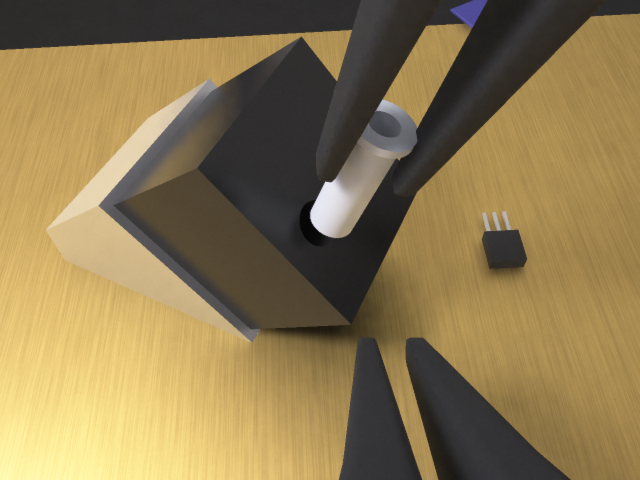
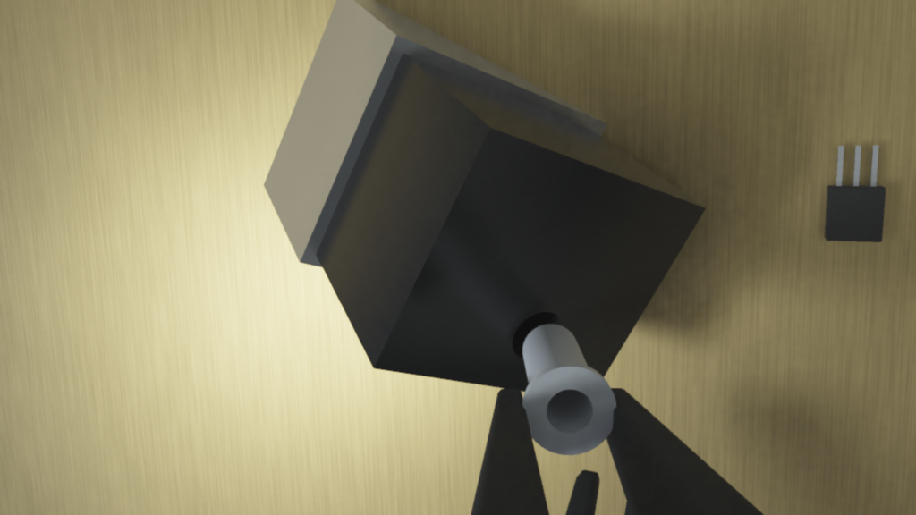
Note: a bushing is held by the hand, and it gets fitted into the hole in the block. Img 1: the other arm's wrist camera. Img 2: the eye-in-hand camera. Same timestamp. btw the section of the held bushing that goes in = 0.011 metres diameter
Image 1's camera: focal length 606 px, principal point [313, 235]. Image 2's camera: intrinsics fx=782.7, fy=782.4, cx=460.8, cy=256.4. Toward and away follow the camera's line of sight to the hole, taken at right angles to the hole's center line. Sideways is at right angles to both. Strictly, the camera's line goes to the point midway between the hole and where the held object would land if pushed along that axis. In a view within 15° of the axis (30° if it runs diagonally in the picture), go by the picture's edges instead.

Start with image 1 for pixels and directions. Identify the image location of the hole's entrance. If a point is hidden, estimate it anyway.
[317, 223]

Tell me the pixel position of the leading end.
[331, 219]

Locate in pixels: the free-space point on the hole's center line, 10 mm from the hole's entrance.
[345, 216]

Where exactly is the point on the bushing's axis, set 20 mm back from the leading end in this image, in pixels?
[362, 165]

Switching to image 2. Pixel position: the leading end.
[550, 350]

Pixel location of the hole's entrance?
[537, 335]

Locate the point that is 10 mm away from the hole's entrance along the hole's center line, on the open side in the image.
[561, 364]

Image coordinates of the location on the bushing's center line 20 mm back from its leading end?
[561, 384]

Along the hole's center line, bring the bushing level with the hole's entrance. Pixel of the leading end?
[537, 335]

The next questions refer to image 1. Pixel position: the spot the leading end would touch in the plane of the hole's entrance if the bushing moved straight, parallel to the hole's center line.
[317, 222]

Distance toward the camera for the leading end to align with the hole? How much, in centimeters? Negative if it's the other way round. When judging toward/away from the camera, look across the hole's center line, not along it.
0.00

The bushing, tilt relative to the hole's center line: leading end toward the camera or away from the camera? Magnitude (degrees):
12 deg away

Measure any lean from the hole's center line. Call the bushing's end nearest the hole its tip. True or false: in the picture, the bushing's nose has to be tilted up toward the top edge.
True

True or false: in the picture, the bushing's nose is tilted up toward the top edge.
False

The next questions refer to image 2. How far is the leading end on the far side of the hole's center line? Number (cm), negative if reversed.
-0.01
